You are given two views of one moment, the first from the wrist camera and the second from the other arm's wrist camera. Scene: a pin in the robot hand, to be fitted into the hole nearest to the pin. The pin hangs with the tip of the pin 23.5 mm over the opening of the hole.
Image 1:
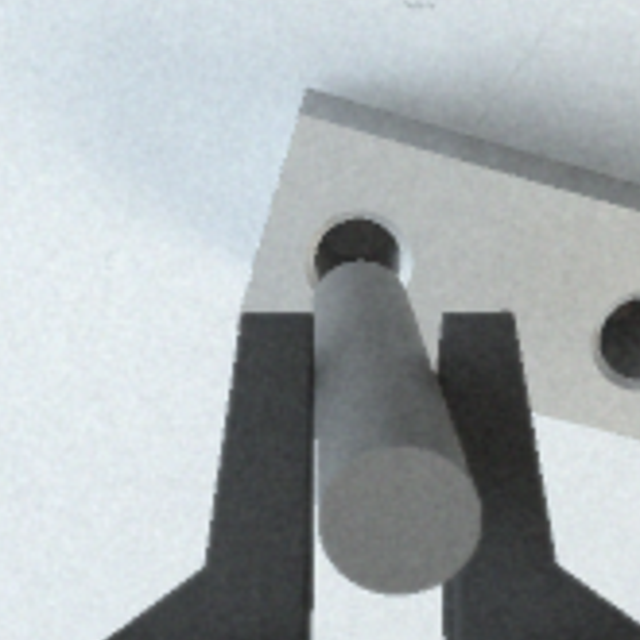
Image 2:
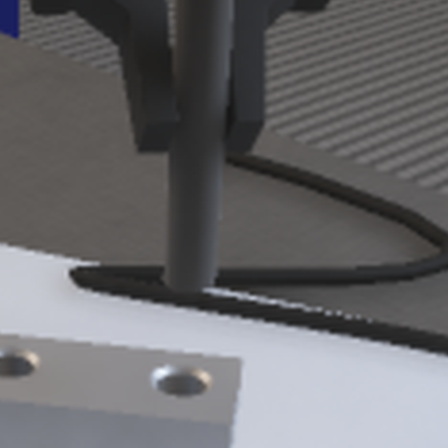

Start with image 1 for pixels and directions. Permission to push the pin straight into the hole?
Yes. It's lined up and straight, so slide it straight in.
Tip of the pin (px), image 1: (360, 308)
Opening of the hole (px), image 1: (358, 263)
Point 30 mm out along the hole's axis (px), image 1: (361, 323)
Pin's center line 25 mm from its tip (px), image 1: (371, 367)
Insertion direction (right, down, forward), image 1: [0.00, -0.03, 1.00]
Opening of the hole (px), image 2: (181, 380)
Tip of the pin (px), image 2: (189, 280)
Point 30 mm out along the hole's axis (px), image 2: (191, 251)
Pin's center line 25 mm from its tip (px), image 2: (195, 164)
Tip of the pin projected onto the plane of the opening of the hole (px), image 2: (181, 380)
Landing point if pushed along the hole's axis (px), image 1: (358, 263)
